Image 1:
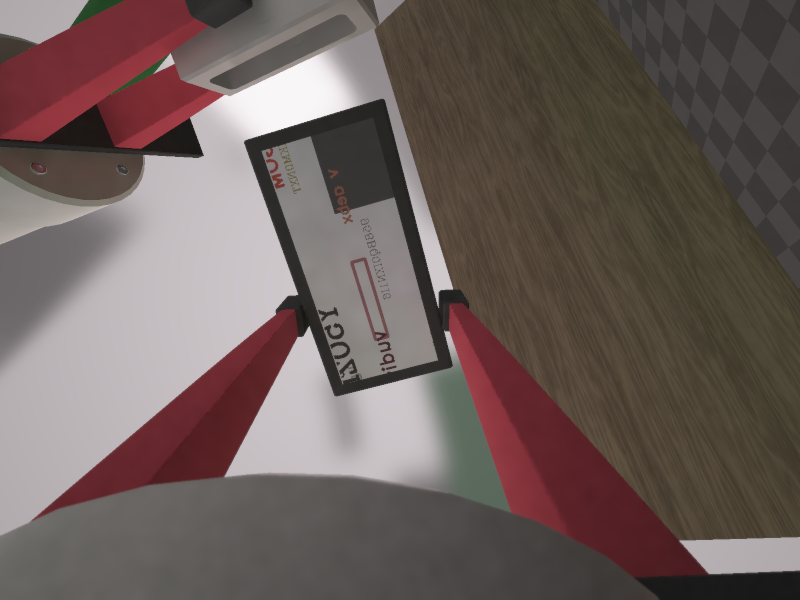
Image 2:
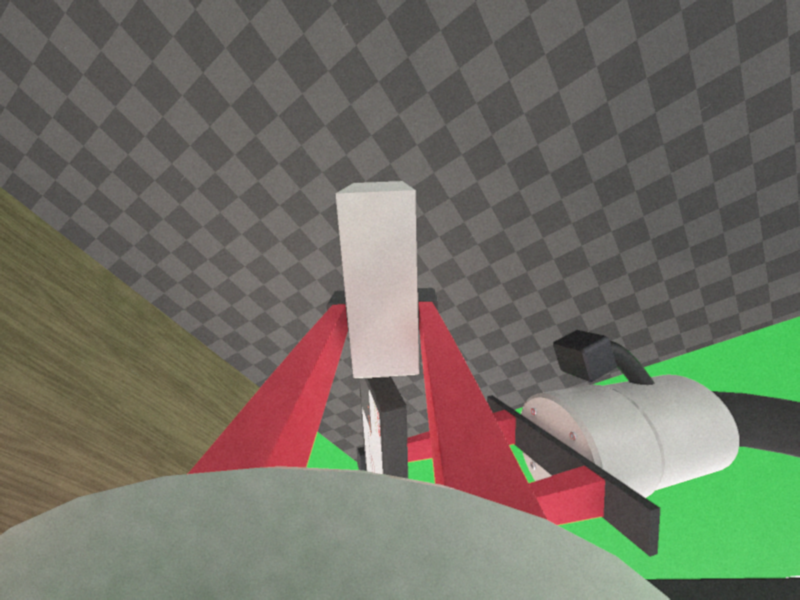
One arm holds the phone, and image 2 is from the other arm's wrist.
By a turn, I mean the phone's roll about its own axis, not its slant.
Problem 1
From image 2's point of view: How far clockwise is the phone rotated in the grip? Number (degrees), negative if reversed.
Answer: 1

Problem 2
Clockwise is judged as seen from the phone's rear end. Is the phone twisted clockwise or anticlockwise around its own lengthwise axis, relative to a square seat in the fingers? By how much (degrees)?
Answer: anticlockwise, 1°
